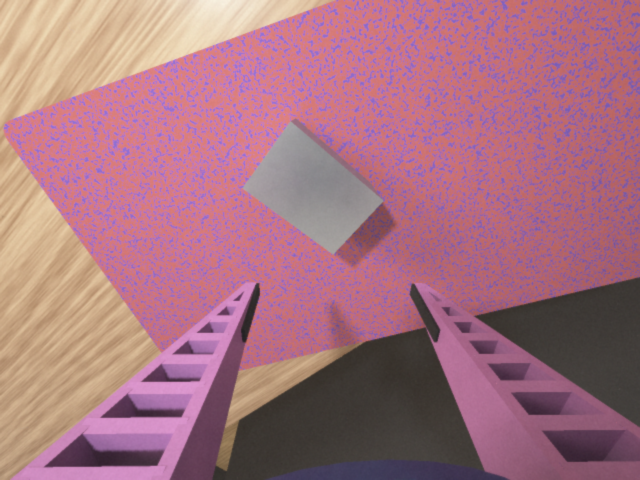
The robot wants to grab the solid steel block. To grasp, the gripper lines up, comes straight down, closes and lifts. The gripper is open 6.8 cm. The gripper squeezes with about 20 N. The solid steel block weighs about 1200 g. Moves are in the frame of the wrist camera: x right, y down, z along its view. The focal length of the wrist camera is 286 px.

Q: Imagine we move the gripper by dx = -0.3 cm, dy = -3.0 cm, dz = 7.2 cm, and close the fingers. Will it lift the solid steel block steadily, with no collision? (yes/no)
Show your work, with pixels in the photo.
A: Open fingertips: (277, 228) and (373, 229)
Their height above the table: 2.5 cm
Way in: clear.
The fingers overlap it by 2.2 cm from their tips.
They meet a corner or a slope.
That's too steep for friction to hold.
Answer: no
